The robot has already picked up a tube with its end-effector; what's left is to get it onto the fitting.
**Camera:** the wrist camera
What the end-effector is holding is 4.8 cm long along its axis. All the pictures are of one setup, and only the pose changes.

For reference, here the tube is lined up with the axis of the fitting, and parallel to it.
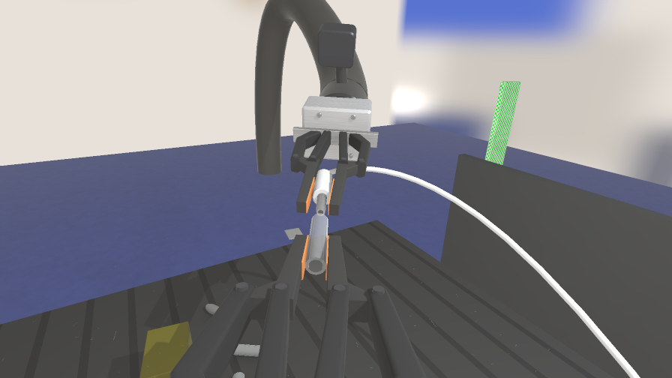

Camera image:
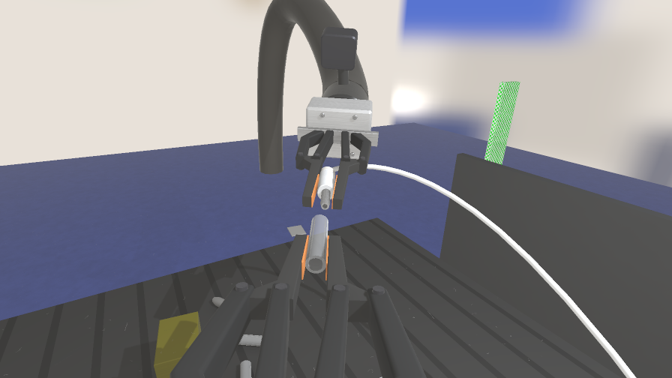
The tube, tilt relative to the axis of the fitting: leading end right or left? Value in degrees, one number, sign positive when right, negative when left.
0
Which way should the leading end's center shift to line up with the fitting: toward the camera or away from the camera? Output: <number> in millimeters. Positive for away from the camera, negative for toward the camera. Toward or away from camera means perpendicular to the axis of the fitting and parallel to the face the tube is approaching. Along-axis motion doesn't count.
2.1
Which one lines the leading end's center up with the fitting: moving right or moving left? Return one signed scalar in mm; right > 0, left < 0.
2.6

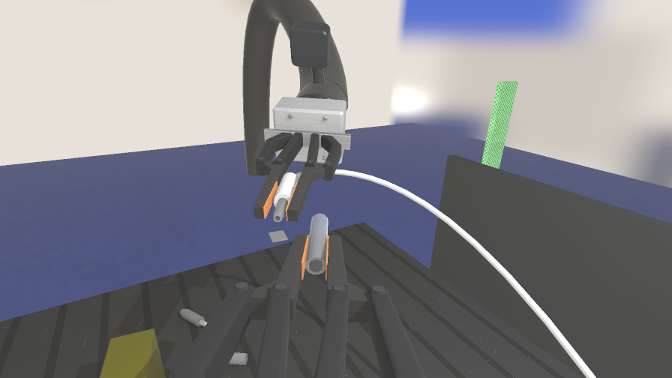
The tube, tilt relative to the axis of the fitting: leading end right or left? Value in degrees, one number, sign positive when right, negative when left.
0
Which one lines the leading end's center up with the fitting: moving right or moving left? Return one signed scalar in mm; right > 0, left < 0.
-27.0

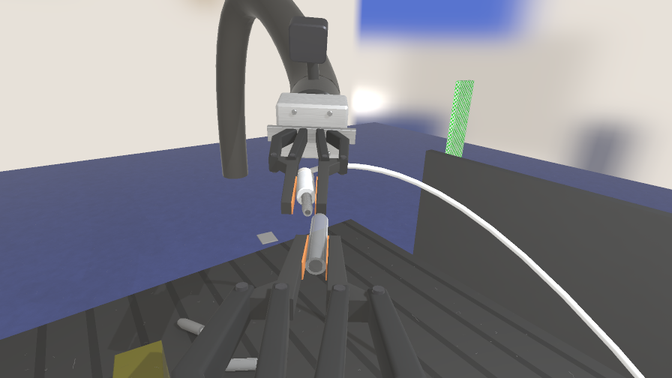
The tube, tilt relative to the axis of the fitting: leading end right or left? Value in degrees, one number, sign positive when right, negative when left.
7
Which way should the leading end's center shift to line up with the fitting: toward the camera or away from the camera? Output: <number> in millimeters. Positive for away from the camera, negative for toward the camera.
-6.3
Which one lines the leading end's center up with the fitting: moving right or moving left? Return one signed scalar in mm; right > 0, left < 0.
-7.2

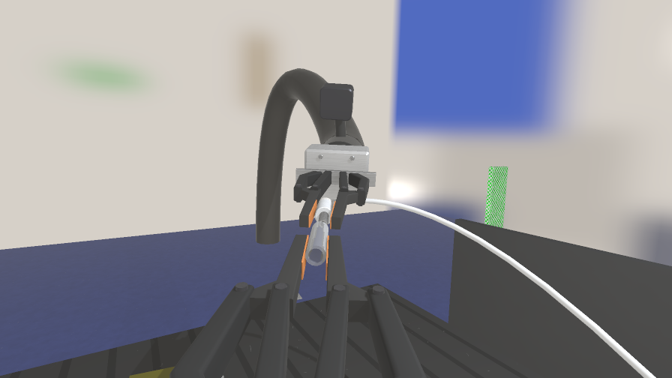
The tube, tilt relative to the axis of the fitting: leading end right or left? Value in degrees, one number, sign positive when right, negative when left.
1
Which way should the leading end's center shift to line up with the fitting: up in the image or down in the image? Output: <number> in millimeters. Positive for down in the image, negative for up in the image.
-0.1
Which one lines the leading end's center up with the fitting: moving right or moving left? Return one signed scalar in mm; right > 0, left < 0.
1.4

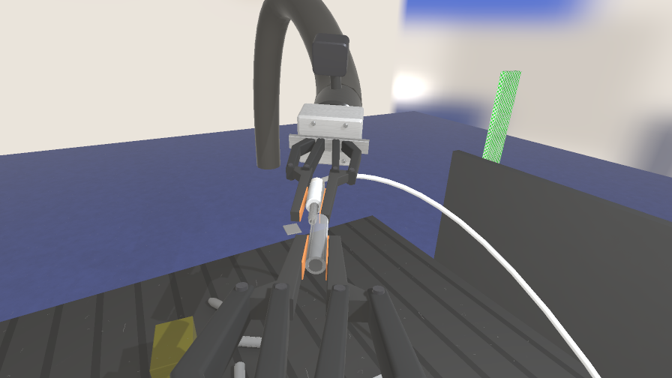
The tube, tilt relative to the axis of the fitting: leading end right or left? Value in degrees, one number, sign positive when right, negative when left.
0
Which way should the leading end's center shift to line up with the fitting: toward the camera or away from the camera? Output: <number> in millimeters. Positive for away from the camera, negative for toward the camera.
17.9
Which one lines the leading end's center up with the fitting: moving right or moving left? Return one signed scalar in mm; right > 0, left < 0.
-5.3
